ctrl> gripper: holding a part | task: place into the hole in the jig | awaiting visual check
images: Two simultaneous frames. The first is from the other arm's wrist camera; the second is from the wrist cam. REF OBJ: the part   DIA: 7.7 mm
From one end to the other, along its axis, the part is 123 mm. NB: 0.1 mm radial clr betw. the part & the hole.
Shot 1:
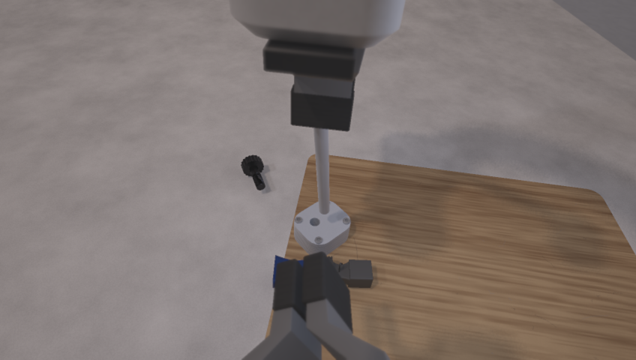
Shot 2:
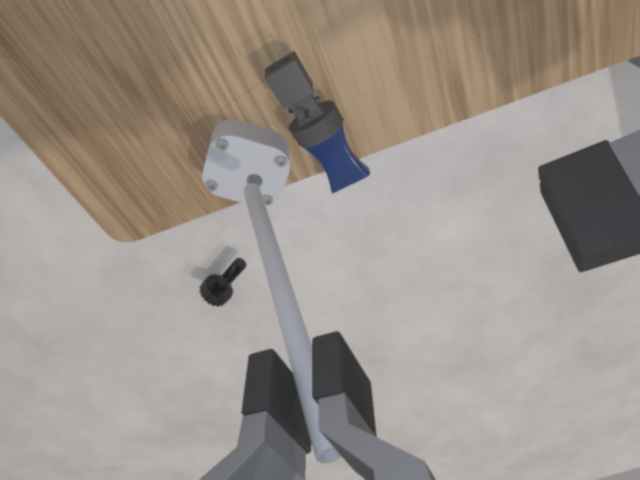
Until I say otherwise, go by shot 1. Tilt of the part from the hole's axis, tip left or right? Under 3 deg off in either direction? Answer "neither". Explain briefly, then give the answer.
Tip at (324, 209)
50 mm back along its center line: (322, 169)
If it were straight, that would be at (329, 157)
The difference has a component of 5.8 px left
At about 1.66 px/mm, that's 5.8 / 1.66 = 3.5 mm
Its tail end leans asin(3.5 / 50) = 4° that way, so its tip points right
Answer: Right
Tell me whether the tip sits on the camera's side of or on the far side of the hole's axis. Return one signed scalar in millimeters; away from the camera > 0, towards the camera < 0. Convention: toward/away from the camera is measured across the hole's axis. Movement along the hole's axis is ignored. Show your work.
Shot 1: tip at (324, 209), hole at (314, 221)
Shot 2: tip at (251, 190), hole at (254, 181)
Let g be the gap along the axis, d the offset away from shot 1's camera, and s the offset to the right in shot 1
s ≈ 6.2 mm
In shot 1 it looks 8.9 mm out along the axis: 0.61 g + 0.79 d - 0.01 s = 8.9
In shot 2 it looks -0.7 mm across the axis (right is positive): -0.82 d - 0.57 s = -0.7
Solving: g = 19.2 mm, d = -3.5 mm
Answer: -3.5
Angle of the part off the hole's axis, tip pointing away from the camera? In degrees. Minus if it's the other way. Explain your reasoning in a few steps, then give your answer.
If it were straight, the part would be seen about 40° from end-on
It's seen about 28° from end-on
Its tail end leans 40 - 28 = 12° towards the camera, so its tip points away from the camera
Answer: 12
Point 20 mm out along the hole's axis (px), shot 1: (316, 204)
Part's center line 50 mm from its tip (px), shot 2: (273, 262)
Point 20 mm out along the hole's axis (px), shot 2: (252, 205)
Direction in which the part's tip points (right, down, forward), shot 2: [-0.27, -0.60, 0.76]
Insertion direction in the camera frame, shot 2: [-0.06, -0.64, 0.77]
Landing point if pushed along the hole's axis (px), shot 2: (254, 168)
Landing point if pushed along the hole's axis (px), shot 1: (322, 226)
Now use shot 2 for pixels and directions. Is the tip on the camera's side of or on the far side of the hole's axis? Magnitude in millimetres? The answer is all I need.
Camera's side, 7.1 mm
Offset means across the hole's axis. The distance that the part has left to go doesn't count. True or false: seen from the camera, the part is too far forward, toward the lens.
True
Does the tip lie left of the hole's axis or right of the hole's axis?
Left
